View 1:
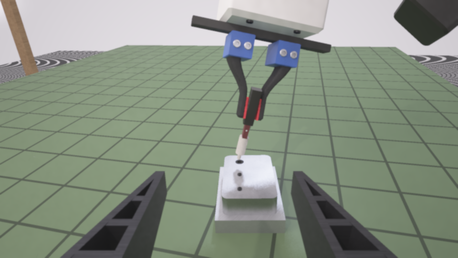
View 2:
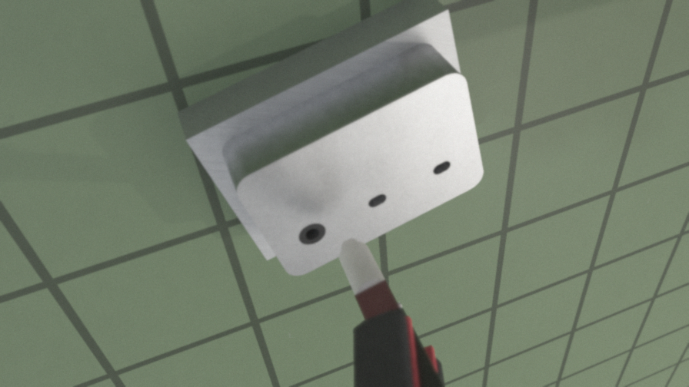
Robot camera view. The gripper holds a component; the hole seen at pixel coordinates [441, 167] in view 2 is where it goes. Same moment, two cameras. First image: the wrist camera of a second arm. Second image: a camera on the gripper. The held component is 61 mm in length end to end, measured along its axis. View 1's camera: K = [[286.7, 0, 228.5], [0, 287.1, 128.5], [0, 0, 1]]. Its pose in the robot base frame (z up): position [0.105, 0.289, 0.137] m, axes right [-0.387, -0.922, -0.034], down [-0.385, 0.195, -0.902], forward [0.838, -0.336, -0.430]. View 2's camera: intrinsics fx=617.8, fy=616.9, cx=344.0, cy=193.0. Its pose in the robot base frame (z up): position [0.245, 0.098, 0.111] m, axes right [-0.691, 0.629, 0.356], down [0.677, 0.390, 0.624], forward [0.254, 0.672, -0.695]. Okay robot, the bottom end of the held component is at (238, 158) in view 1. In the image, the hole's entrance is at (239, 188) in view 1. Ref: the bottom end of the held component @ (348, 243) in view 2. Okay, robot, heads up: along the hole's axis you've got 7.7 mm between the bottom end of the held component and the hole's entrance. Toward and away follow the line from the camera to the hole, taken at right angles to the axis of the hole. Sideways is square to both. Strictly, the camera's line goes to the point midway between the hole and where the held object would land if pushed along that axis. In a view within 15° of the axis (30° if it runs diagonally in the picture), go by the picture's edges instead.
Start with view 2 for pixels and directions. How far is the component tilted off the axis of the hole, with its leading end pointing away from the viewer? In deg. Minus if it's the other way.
14

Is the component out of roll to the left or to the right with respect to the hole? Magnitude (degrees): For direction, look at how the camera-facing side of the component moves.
left, 1°

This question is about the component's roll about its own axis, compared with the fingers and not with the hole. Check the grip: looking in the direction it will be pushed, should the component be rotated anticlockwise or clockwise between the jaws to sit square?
It should be rotated anticlockwise between the jaws.

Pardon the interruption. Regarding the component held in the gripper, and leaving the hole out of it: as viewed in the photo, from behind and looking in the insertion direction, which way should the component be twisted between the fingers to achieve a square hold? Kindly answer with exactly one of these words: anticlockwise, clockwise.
anticlockwise
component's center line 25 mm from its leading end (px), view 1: (245, 131)
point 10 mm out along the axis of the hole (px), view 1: (239, 177)
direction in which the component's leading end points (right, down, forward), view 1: [-0.21, 0.89, 0.40]
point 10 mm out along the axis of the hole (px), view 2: (460, 191)
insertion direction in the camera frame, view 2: [-0.36, -0.62, 0.70]
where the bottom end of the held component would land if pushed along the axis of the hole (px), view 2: (338, 222)
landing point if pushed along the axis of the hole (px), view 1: (238, 166)

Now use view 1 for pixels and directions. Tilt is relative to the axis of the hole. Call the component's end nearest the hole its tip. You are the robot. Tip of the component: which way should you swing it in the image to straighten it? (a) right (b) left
a

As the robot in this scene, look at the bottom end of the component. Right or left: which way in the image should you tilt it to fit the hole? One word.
right
